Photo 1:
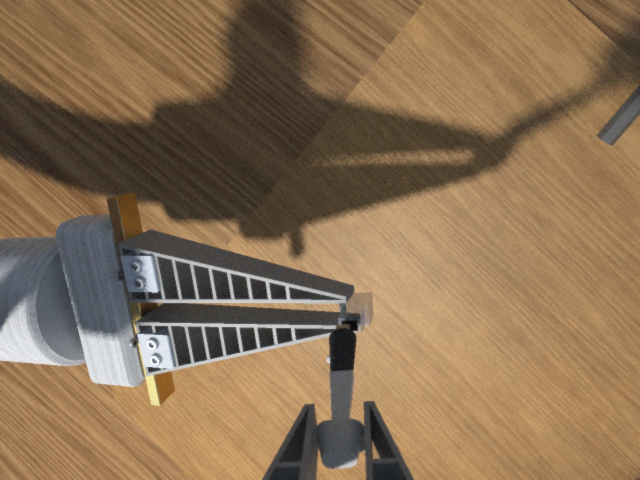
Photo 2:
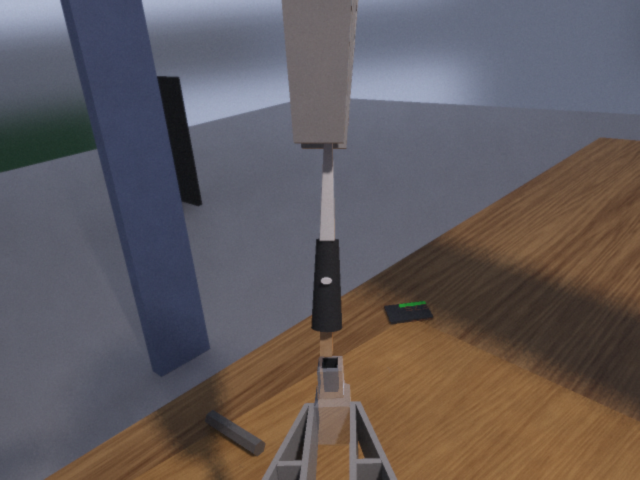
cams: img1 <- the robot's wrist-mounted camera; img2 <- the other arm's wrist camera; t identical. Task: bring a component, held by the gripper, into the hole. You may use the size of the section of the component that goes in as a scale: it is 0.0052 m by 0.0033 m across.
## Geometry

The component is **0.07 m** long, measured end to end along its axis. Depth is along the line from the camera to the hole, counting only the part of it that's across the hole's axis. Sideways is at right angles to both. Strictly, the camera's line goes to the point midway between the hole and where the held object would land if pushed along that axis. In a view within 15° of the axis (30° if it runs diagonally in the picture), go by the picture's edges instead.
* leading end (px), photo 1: (343, 328)
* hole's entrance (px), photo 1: (349, 325)
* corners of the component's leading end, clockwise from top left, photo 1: (335, 325), (349, 324), (350, 331), (336, 332)
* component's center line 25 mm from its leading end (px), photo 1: (342, 364)
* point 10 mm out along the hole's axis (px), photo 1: (344, 337)
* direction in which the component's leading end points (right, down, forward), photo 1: [0.05, -0.34, 0.94]
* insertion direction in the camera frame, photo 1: [0.23, -0.28, 0.93]
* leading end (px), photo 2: (326, 354)
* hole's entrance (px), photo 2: (330, 362)
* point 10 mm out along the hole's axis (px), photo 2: (327, 329)
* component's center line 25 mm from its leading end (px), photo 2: (327, 264)
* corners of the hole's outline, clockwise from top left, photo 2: (323, 358), (337, 357), (336, 367), (322, 368)
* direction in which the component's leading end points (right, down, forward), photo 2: [-0.01, 1.00, 0.08]
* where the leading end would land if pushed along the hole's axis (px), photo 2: (327, 366)
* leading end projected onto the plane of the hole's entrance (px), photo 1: (344, 324)
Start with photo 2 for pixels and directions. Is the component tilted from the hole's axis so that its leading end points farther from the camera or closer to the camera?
closer
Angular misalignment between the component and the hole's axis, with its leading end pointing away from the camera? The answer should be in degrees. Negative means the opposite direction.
-10
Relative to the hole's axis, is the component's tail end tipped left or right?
right
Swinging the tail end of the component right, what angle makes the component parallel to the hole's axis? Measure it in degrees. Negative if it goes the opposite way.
-5
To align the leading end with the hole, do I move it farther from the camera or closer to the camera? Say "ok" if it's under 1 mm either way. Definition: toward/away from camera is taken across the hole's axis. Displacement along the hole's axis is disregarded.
farther
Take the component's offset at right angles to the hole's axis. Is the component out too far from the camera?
No
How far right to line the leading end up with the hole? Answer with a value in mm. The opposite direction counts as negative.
+0.8
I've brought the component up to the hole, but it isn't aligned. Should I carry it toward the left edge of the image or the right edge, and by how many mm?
The right edge, 0.8 mm
